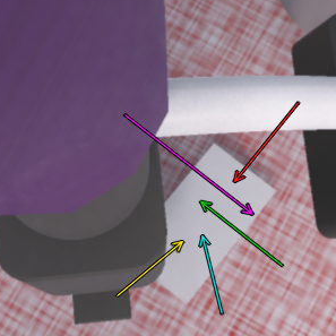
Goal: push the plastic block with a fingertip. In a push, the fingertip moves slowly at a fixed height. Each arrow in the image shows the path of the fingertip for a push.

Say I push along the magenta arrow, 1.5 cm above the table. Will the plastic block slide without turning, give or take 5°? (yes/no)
no
